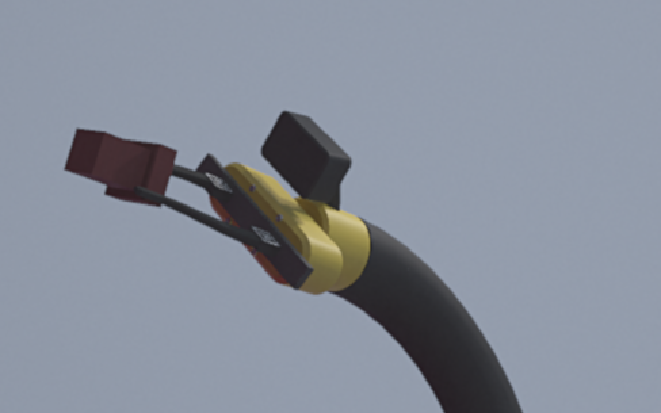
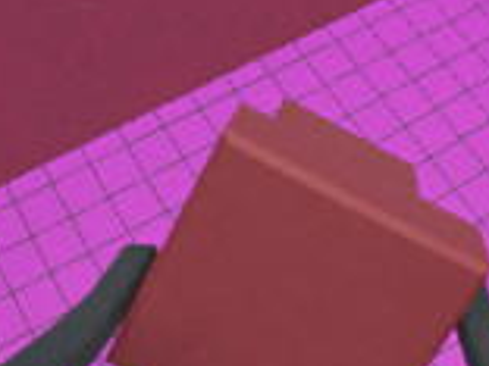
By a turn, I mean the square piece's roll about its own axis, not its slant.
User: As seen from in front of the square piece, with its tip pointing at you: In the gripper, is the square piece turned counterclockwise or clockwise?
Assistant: counterclockwise
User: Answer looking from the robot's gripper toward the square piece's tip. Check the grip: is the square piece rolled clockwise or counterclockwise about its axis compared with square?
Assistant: clockwise
